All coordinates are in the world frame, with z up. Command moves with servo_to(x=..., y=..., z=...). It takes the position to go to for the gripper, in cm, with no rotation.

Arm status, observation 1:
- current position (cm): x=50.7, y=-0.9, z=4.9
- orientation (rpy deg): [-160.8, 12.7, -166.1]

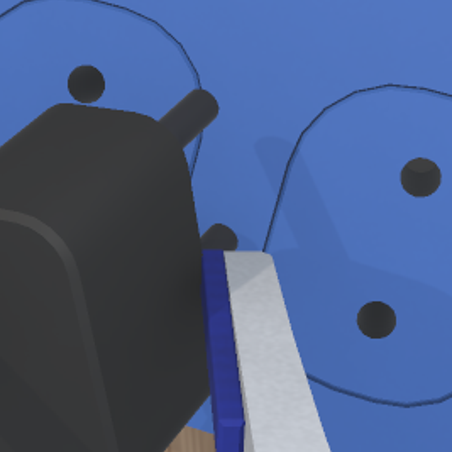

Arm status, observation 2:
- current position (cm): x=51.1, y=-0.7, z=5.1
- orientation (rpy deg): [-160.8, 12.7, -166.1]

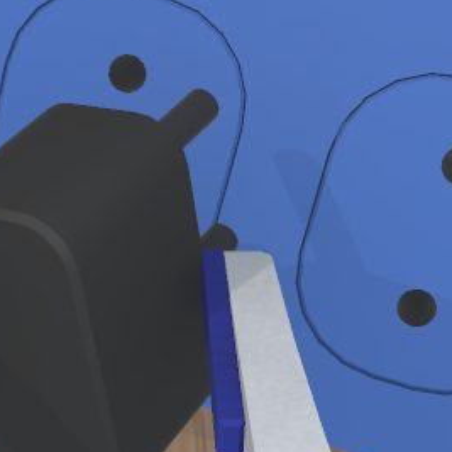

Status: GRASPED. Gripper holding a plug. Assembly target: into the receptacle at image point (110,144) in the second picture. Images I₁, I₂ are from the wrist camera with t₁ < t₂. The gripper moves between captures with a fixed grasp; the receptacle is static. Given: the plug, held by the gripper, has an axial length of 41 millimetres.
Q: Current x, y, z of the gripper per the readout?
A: x=51.1, y=-0.7, z=5.1

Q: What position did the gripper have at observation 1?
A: x=50.7, y=-0.9, z=4.9

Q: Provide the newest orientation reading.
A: [-160.8, 12.7, -166.1]
